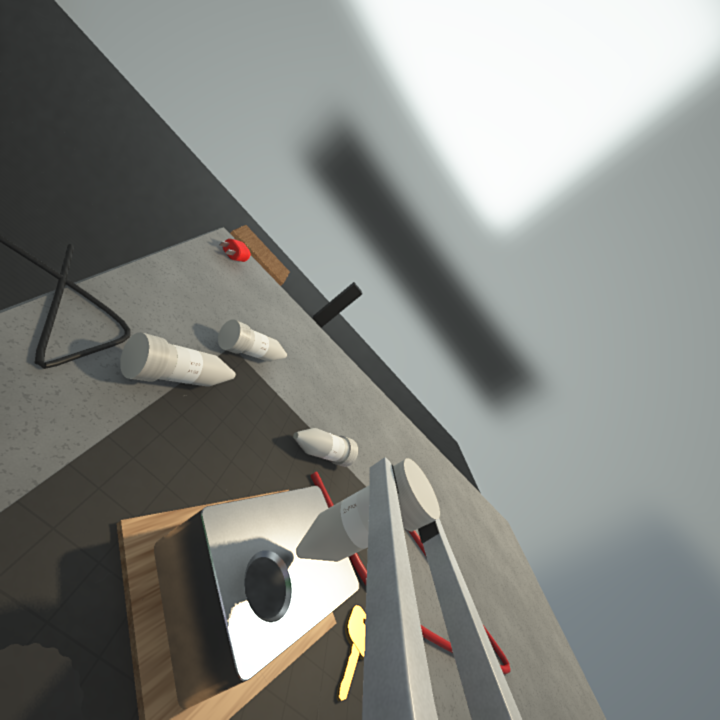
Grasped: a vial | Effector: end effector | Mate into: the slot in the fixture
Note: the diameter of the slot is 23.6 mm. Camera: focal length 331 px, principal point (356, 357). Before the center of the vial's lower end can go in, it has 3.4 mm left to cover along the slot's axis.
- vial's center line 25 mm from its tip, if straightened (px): (337, 530)
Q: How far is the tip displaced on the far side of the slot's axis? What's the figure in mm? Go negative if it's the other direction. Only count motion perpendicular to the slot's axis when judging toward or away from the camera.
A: 21.1
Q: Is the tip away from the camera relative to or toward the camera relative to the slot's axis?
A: away
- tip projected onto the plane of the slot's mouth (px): (294, 555)
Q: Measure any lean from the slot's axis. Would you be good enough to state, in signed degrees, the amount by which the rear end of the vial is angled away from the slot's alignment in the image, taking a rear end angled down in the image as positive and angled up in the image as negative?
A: +1.8°
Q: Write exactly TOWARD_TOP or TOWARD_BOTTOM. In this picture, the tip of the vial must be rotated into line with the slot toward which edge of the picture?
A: TOWARD_BOTTOM
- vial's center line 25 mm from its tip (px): (338, 531)
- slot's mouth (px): (269, 584)
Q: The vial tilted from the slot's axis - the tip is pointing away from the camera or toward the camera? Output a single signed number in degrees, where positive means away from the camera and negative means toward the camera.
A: -0.7
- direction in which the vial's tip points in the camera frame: [-0.79, 0.55, 0.27]
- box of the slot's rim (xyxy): [248, 555, 289, 616]
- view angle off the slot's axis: 45.7 deg
